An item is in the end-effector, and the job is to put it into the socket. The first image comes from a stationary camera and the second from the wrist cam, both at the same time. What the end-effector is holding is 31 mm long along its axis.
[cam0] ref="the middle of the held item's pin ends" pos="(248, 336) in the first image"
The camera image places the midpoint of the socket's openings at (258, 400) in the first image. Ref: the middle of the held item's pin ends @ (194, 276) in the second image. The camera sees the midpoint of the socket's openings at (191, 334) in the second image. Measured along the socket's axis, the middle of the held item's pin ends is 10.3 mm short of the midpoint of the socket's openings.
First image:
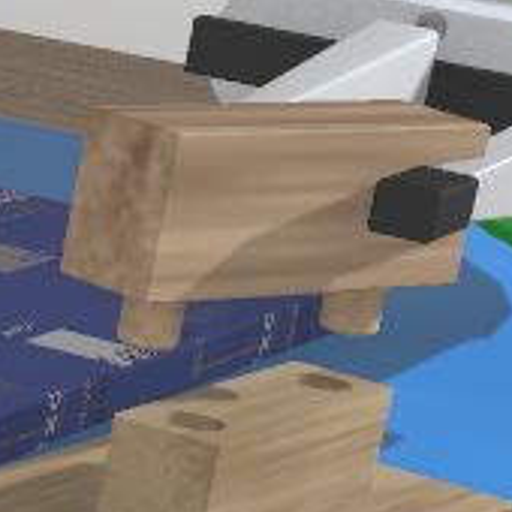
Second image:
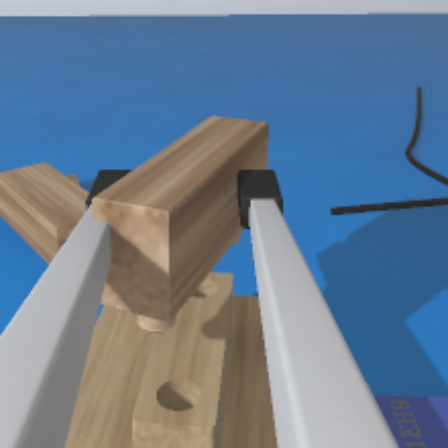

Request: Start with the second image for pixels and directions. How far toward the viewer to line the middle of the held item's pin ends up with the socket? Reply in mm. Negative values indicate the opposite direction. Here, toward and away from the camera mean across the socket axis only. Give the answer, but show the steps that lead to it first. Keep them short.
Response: The second image: bottom at (194, 276), socket at (191, 334)
The first image: bottom at (248, 336), socket at (258, 400)
Let g be the gap along the axis, d the offset away from the second image's camera, and s the offset to the right in the second image
s ≈ 0.9 mm
In the second image it looks 12.6 mm out along the axis: 0.82 g + 0.57 d = 12.6
In the first image it looks 8.4 mm out along the axis: 0.97 g - 0.22 d + 0.07 s = 8.4
Solving: g = 10.3 mm, d = 7.3 mm
Final answer: 7.3
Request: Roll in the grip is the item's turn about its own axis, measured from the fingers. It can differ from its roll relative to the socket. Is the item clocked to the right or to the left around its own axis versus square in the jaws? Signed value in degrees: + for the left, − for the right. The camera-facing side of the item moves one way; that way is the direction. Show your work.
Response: Across its bottom, its midline runs from (179, 273) to (210, 280)
Square in the fingers, that would run from (178, 276) to (211, 276)
So it's rolled about 23° to the left
Final answer: 23
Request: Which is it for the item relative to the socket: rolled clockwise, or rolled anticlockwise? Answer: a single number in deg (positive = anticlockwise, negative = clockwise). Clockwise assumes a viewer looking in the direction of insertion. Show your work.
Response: Across its bottom, its midline runs from (179, 273) to (210, 280)
Matched to the socket, that would run from (178, 275) to (211, 277)
So it's rolled about 17° clockwise
Final answer: -17
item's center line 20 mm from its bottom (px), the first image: (278, 193)
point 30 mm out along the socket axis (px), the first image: (302, 190)
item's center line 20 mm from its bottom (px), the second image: (194, 197)
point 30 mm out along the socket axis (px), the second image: (190, 212)
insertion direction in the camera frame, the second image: [0.00, 0.98, 0.21]
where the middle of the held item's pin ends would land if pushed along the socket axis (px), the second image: (195, 315)
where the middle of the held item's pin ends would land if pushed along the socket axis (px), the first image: (233, 408)
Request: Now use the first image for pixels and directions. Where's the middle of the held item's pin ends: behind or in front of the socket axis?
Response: in front
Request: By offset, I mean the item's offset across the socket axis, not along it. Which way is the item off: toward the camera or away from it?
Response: Toward the camera, 6.7 mm.
